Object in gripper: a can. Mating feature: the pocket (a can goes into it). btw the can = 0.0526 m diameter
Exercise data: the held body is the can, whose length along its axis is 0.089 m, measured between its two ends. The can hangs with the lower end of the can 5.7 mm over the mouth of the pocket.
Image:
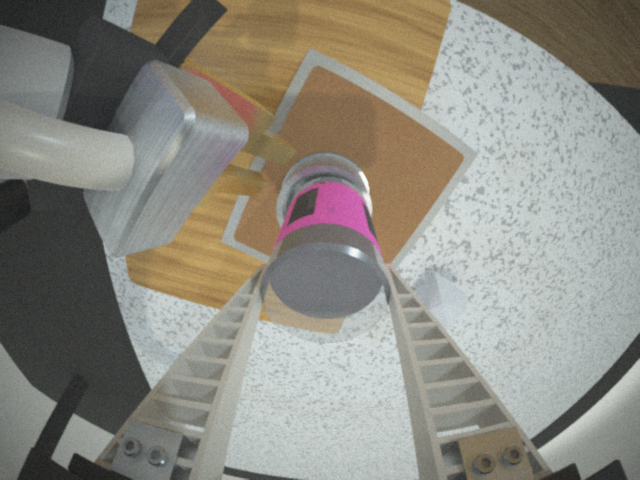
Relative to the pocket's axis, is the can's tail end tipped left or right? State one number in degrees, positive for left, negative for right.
0
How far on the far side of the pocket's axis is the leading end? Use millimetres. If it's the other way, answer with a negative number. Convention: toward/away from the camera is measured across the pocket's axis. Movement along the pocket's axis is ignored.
-1.4
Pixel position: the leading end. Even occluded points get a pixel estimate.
(328, 213)
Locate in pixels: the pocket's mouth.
(323, 212)
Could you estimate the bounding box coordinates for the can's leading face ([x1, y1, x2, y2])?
[293, 179, 364, 245]
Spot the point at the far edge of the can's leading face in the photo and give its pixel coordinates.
(327, 245)
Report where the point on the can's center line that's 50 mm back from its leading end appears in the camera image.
(327, 252)
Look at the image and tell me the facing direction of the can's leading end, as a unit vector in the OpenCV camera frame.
[0.03, -0.49, 0.87]
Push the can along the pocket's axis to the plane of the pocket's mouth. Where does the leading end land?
(329, 210)
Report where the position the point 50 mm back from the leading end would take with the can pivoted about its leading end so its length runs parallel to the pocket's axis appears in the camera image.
(327, 252)
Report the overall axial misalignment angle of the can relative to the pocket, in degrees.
0°
